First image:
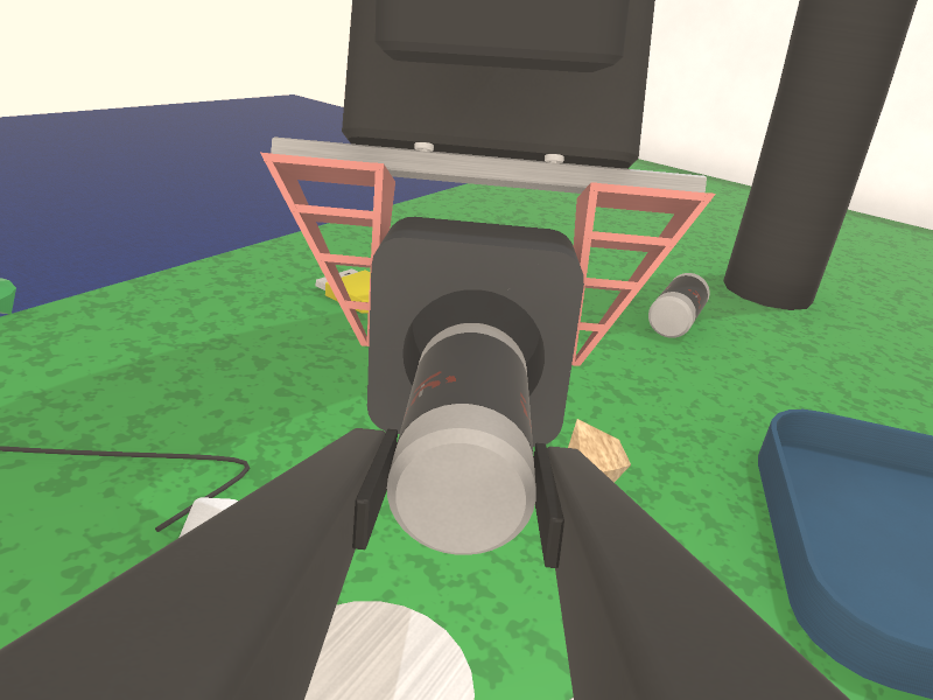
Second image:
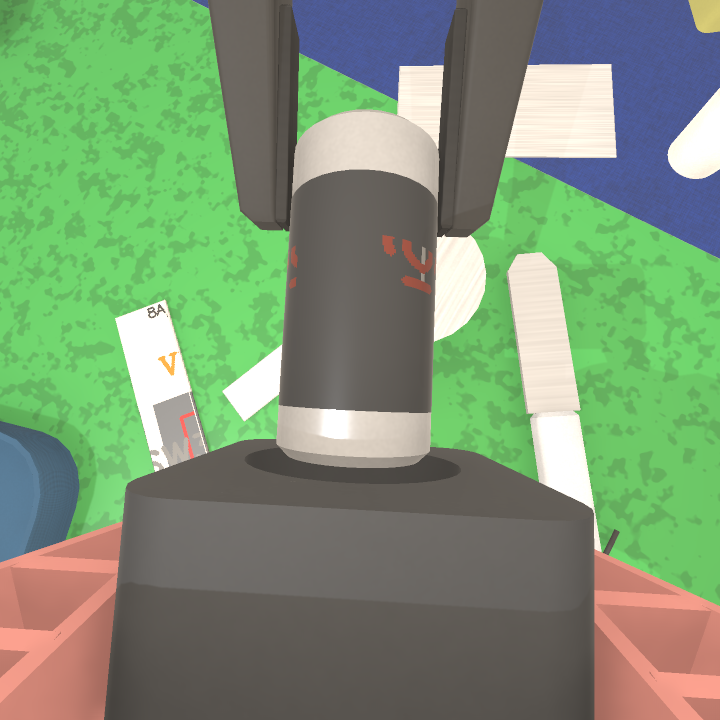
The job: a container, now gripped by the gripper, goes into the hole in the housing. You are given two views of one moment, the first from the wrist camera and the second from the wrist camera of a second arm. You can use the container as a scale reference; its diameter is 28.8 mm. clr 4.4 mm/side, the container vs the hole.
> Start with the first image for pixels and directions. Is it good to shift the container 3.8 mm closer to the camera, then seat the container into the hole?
Yes. It's already straight, so go ahead.

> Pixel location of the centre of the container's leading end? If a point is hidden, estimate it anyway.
(472, 370)

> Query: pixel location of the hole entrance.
(473, 357)

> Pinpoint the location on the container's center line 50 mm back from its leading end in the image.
(463, 471)

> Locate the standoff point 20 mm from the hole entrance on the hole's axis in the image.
(470, 390)

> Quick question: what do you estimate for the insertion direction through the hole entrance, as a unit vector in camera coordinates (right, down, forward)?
[0.05, -0.38, 0.92]

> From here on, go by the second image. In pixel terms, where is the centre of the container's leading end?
(352, 455)

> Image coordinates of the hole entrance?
(352, 459)

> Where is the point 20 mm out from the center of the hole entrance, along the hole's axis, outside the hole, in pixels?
(357, 349)

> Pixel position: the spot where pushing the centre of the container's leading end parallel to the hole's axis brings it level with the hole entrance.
(352, 456)

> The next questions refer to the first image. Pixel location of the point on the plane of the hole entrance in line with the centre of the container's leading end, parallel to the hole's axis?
(472, 370)
